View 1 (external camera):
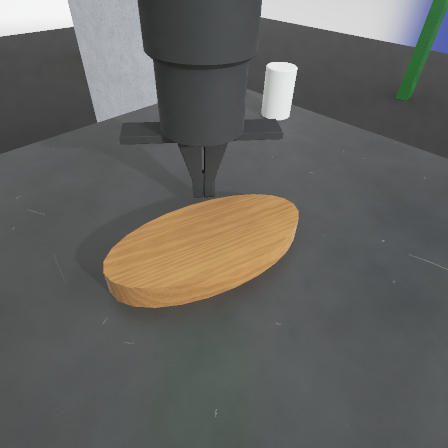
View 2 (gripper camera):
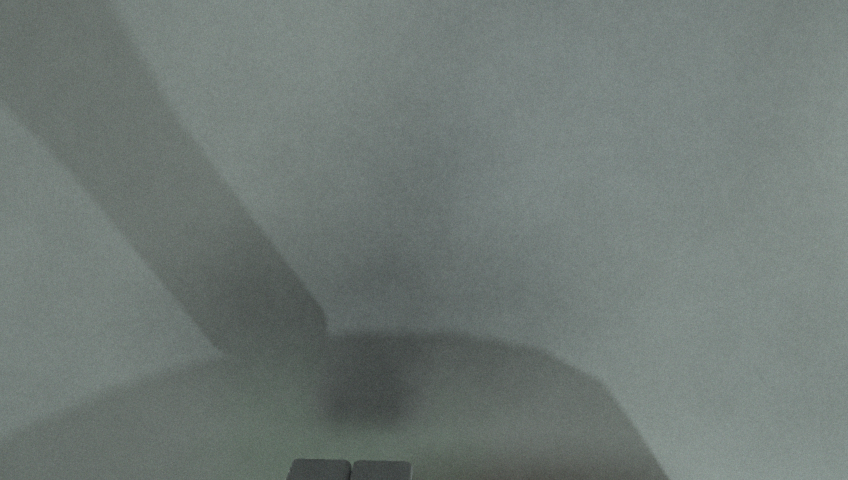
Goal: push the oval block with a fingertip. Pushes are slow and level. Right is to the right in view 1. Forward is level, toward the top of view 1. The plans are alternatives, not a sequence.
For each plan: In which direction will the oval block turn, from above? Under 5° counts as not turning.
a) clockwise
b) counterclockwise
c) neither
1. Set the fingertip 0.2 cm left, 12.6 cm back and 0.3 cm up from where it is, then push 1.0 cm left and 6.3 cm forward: a
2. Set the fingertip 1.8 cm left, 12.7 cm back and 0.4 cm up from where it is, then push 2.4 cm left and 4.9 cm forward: a
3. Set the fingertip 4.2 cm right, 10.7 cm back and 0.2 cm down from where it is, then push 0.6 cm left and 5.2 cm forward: b
